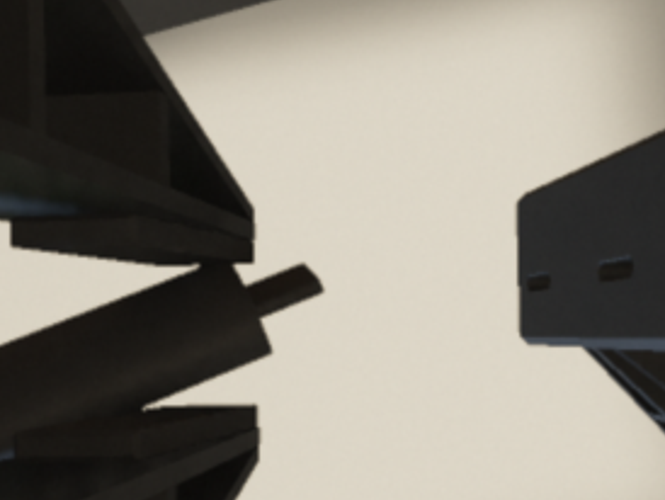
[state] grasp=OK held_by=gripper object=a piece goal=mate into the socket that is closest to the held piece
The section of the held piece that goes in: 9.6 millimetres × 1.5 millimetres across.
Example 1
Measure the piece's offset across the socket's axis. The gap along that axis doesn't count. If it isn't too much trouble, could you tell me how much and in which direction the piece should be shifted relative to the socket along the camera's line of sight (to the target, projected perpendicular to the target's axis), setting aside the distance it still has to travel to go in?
1.6 mm toward the camera
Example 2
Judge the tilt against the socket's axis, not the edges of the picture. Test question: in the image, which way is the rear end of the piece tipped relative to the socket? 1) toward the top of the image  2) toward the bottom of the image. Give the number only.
2
